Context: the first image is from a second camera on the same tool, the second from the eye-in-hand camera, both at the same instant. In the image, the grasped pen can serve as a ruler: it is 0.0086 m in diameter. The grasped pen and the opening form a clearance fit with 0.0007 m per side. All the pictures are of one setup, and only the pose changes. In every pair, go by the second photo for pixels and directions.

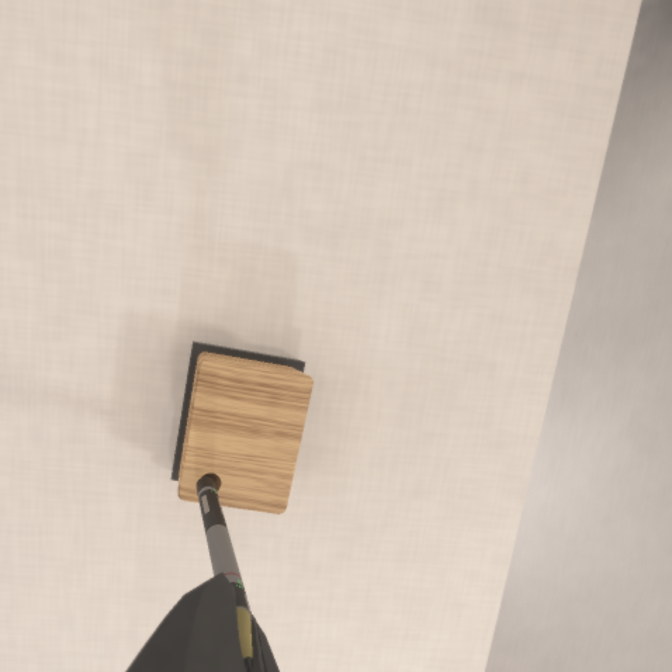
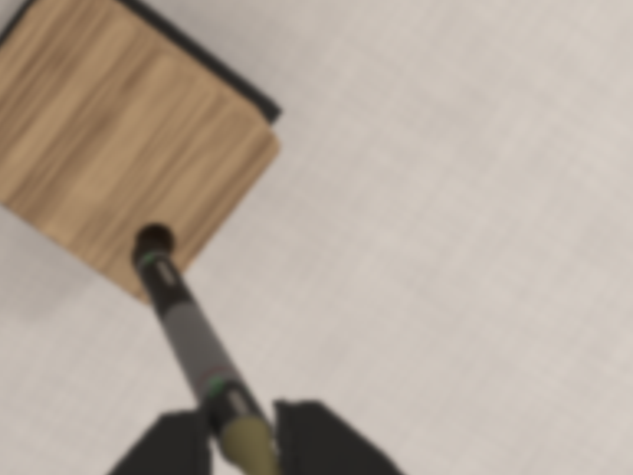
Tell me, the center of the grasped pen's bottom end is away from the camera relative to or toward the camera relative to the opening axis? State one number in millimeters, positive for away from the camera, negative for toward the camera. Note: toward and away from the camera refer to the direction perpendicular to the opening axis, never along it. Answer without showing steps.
1.8

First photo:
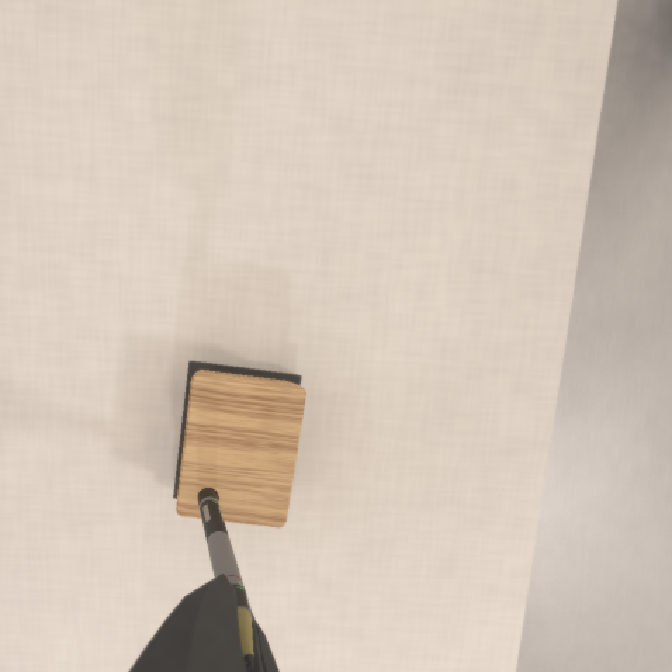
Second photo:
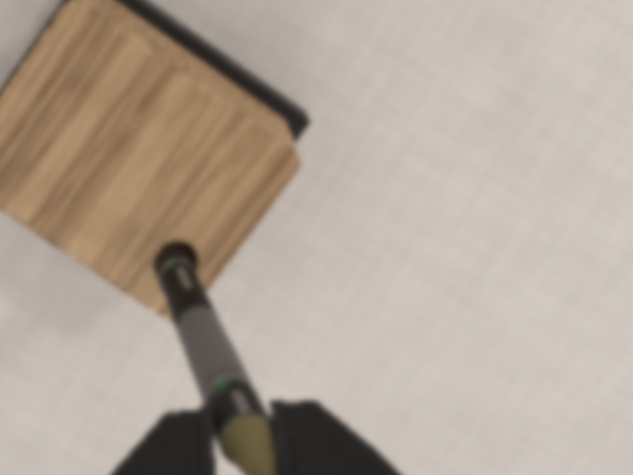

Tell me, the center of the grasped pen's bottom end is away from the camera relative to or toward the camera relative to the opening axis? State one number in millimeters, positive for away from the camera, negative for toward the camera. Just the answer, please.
0.2

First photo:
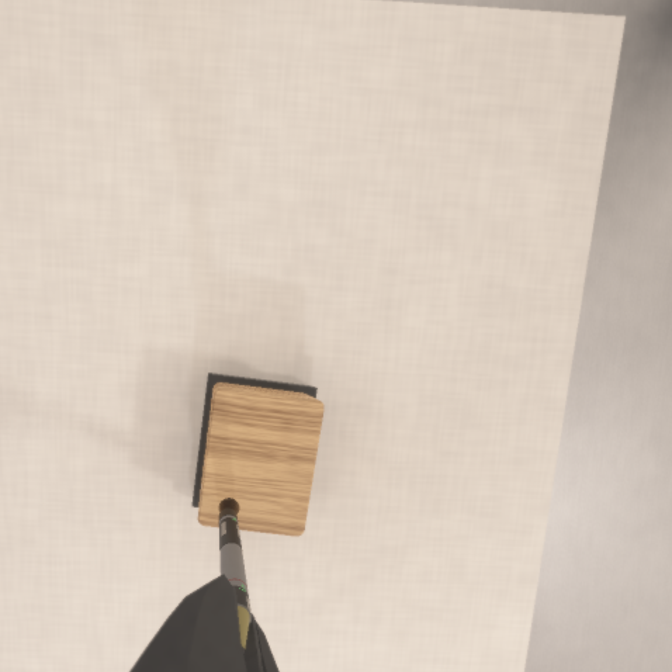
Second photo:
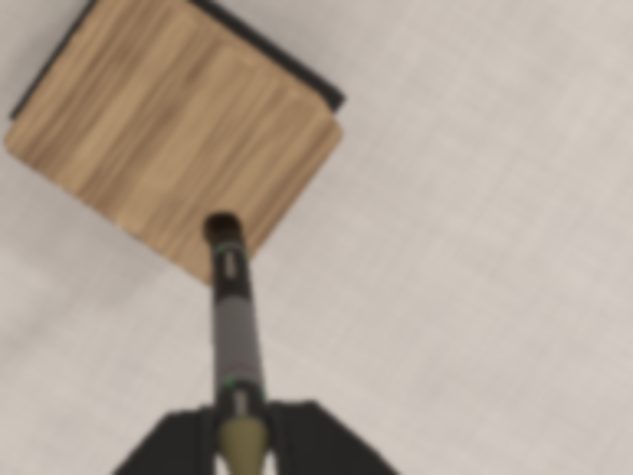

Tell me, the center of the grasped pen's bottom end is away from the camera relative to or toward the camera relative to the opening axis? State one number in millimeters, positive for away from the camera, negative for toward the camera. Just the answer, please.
1.6

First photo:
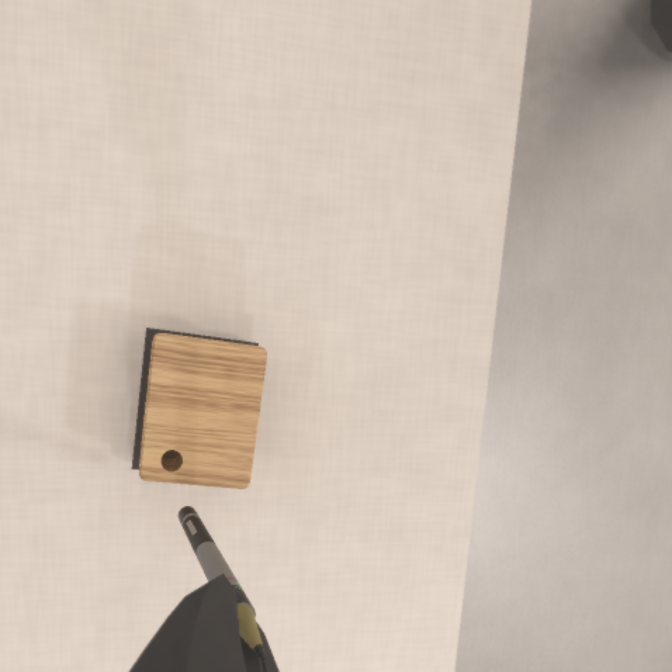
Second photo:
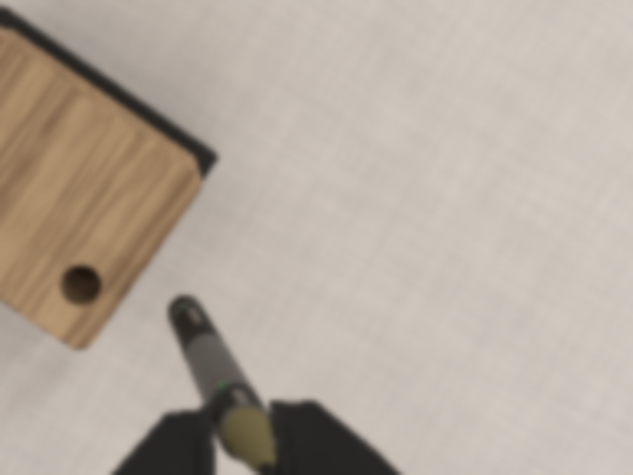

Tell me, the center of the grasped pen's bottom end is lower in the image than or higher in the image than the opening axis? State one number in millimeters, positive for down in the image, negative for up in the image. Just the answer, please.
5.9
